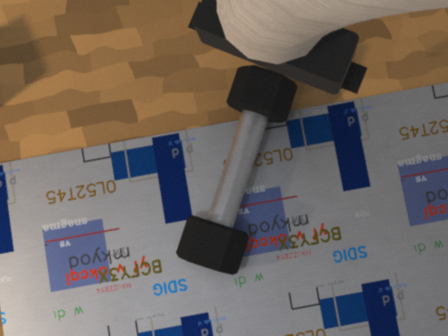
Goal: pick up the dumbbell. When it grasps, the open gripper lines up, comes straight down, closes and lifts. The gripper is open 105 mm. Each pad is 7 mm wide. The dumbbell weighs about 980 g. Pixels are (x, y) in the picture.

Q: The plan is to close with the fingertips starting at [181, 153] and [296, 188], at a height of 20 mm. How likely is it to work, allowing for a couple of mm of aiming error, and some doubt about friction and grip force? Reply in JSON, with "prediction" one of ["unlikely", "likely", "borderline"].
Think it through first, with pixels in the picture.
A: Way in: clear.
The fingers overlap it by 17 mm from their tips.
Width at the pads: 23 mm
Once gripped, the pads press on it head-on.
Weight: about 980 g
Center of mass: [237, 168], 1 mm horizontally from the middle of where it's gripped
The pads can hold that.
Answer: {"prediction": "likely"}
